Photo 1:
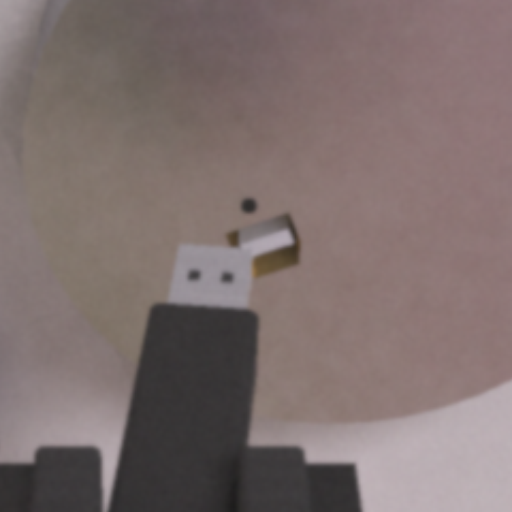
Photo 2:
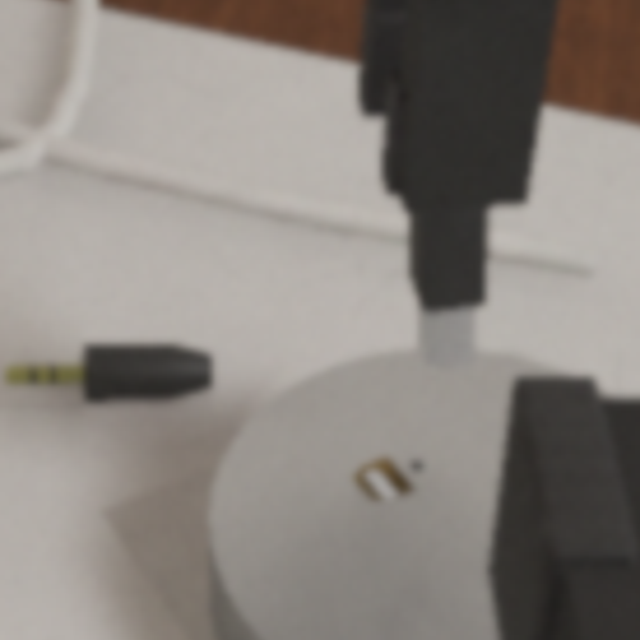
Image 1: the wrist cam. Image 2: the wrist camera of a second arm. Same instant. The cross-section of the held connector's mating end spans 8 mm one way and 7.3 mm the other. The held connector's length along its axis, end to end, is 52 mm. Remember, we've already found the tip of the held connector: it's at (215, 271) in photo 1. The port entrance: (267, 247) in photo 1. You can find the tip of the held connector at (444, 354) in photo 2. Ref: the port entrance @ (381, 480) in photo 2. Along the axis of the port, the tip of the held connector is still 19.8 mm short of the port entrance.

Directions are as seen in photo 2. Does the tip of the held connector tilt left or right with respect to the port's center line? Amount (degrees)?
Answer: right, 5°

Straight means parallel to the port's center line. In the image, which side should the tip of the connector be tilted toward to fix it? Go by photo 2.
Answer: Left

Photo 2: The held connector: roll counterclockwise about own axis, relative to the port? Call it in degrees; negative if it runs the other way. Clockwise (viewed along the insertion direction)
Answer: -21

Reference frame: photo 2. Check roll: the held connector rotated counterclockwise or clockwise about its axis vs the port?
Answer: clockwise
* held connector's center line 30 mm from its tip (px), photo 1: (184, 458)
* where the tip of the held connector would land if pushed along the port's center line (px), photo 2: (433, 444)

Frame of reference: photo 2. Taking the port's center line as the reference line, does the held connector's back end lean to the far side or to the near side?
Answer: far side

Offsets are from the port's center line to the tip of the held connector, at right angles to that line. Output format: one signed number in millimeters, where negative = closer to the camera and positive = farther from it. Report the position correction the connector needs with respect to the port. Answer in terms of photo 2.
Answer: -9.4

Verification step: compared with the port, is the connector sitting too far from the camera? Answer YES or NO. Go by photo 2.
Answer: YES
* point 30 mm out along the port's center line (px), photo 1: (280, 398)
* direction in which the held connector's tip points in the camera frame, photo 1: [0.12, -0.66, 0.75]
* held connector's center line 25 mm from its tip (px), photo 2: (448, 217)
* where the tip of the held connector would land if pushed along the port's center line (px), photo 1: (211, 179)
